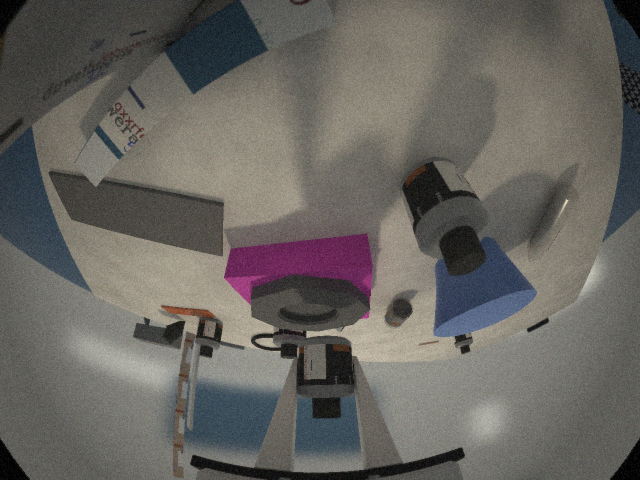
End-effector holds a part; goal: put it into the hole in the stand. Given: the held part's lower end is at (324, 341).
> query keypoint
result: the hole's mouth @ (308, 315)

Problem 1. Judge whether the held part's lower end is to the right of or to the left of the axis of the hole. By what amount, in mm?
right, 10.3 mm
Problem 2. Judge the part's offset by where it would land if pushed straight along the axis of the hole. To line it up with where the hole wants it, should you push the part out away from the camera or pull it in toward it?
Push out
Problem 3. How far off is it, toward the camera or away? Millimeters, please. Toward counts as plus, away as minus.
+8.0 mm
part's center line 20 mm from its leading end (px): (325, 373)
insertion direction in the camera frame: [-0.01, -0.78, 0.62]
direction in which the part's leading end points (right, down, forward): [-0.02, -0.78, 0.62]
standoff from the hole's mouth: 19.9 mm
